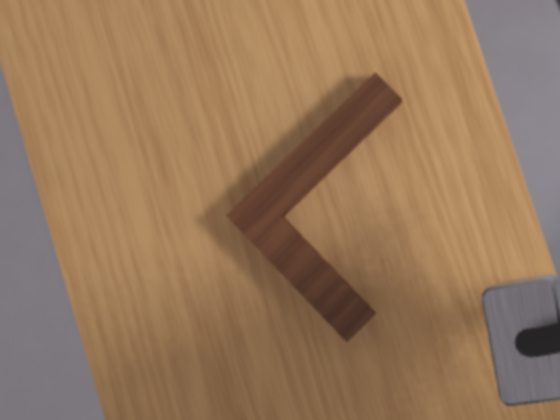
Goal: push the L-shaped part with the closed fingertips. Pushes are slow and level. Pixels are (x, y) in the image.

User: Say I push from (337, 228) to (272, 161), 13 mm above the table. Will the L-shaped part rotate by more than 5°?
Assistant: No.
